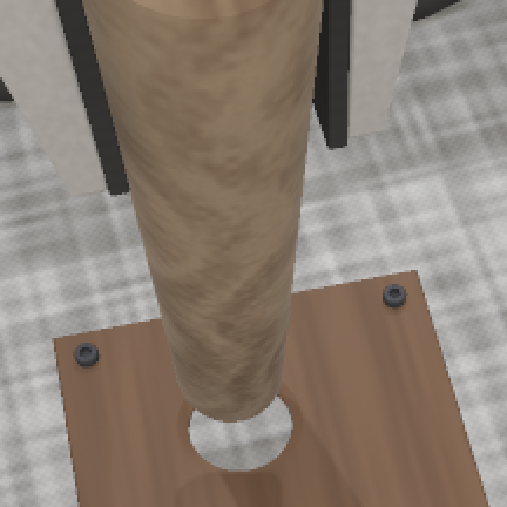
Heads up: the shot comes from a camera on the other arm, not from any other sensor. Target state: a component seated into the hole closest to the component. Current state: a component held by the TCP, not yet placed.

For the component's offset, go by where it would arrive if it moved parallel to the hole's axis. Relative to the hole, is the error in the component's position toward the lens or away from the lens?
Away from the lens
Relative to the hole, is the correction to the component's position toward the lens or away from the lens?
Toward the lens
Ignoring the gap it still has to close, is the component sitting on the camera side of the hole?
No
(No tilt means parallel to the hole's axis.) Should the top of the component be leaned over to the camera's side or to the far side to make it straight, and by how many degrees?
To the far side, 18 degrees.
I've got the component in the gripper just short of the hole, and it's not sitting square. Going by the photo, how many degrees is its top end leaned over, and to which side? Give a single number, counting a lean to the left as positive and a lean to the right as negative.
-2°
